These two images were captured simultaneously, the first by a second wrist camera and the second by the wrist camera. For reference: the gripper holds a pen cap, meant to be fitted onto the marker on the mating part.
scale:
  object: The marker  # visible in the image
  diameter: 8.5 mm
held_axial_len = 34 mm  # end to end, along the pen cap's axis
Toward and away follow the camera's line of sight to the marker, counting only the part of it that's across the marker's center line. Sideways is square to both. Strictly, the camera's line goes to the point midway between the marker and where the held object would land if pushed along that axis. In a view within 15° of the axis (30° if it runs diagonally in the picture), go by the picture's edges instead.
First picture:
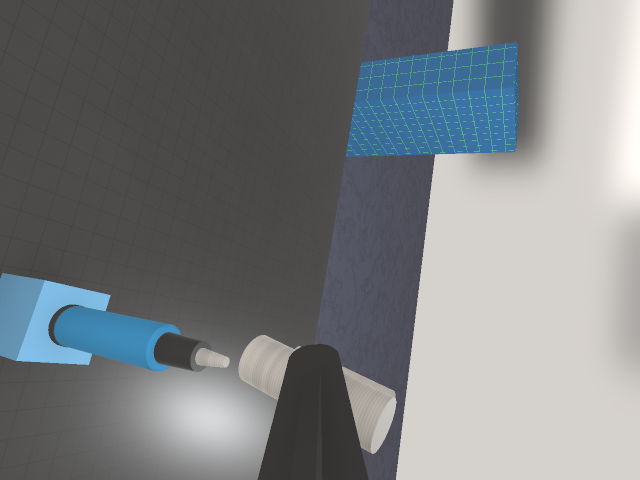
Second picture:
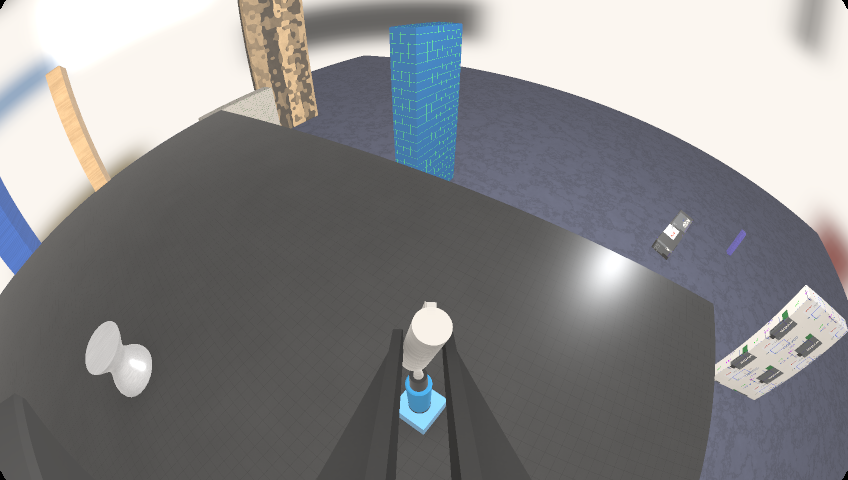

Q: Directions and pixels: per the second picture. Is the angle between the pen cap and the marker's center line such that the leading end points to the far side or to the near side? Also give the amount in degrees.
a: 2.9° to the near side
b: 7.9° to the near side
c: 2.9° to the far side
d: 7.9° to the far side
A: d
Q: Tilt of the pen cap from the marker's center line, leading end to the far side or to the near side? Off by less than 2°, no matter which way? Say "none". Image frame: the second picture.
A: Far side
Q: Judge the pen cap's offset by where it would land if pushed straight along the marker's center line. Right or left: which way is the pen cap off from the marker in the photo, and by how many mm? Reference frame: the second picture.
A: Left, 1.2 mm
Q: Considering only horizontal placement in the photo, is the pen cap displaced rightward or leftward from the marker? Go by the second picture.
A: It's displaced leftward.
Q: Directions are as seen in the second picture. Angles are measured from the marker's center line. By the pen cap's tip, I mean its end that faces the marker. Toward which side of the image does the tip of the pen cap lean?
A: Left
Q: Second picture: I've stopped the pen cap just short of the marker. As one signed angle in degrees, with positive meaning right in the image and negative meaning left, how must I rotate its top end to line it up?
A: -9.4°
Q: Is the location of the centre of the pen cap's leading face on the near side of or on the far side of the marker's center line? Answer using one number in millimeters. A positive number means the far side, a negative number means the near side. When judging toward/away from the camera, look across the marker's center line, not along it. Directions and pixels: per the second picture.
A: 2.4
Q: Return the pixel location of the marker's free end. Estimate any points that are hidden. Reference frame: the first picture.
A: (226,362)
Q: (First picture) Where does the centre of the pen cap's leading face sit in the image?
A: (254,357)
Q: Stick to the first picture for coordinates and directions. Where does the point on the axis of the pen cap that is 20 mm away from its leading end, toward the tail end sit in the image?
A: (324,393)
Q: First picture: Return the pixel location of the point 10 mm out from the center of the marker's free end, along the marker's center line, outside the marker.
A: (260,370)
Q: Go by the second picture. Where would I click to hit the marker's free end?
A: (418,368)
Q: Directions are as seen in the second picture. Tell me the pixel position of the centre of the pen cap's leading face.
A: (414,356)
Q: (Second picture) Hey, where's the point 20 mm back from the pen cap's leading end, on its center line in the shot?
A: (423,341)
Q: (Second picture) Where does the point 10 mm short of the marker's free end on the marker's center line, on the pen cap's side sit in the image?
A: (417,359)
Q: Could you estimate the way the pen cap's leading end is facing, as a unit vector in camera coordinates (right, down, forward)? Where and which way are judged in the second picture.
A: [-0.18, 0.60, 0.78]
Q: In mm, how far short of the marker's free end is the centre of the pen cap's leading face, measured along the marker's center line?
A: 7.0 mm
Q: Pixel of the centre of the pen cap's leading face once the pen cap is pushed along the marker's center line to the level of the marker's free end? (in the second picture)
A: (414,363)
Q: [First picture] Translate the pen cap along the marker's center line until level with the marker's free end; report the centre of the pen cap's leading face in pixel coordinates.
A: (231,352)
